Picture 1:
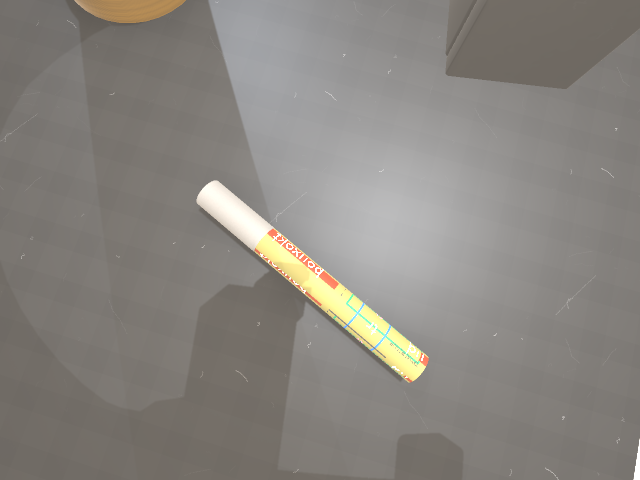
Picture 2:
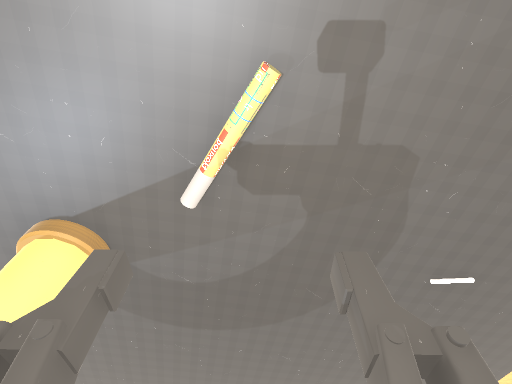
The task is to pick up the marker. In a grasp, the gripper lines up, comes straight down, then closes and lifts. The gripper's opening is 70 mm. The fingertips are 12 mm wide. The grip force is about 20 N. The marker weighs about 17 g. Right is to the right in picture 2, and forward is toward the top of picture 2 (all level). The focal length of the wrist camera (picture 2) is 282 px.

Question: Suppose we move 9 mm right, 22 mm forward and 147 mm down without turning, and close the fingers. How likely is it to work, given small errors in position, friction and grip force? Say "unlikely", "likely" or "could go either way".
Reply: could go either way
